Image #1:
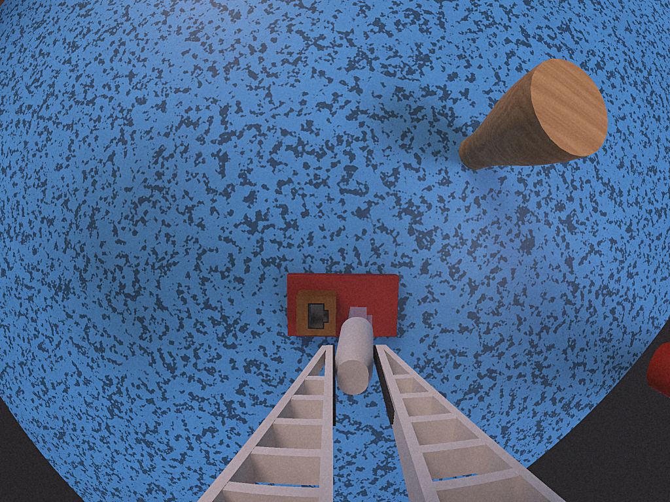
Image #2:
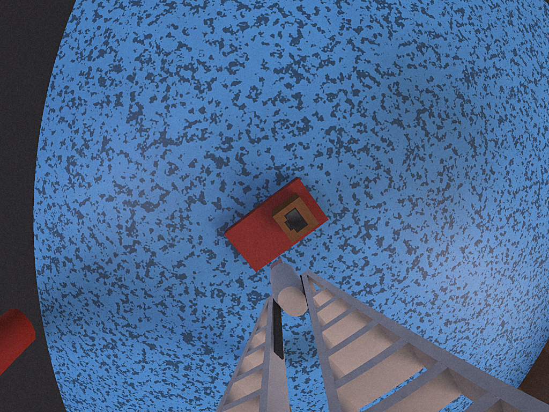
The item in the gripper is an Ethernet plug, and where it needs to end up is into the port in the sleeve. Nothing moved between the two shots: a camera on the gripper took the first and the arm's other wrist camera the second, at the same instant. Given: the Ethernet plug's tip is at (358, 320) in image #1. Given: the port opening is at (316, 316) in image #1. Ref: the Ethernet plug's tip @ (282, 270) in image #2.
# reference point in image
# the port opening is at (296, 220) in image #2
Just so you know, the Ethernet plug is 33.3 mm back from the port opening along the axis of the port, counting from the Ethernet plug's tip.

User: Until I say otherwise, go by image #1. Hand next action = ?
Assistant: Tilt the Ethernet plug's tail end 6° right and 7° toward the top of the picture, pivoting on its leading end. Shift the Ethernet plug 18.6 mm left and 7.1 mm toward the bottom of the picture. Then push it straight in.

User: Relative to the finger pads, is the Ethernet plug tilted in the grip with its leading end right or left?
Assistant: right

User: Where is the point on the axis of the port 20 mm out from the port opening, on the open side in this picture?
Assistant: (314, 327)

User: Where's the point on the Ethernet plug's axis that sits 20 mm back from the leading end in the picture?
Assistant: (356, 342)

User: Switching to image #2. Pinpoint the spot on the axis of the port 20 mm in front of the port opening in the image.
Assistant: (300, 229)

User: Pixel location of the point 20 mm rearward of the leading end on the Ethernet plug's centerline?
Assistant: (286, 282)

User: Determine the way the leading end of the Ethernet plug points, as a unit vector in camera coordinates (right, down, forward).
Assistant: [-0.05, -0.04, 1.00]

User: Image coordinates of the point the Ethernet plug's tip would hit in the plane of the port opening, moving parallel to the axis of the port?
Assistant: (278, 247)

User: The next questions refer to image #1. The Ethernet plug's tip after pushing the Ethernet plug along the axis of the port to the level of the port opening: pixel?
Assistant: (353, 302)

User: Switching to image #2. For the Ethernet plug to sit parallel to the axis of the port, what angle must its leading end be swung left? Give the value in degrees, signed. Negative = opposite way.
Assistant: -3

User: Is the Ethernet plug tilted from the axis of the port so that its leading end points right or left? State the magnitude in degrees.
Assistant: left, 3°
